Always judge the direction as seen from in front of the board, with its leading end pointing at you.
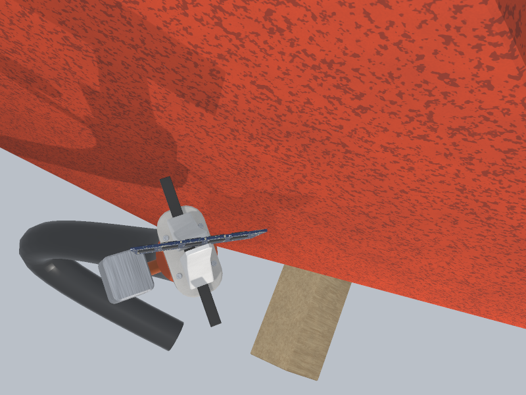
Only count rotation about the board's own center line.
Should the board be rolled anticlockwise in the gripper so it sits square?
Yes
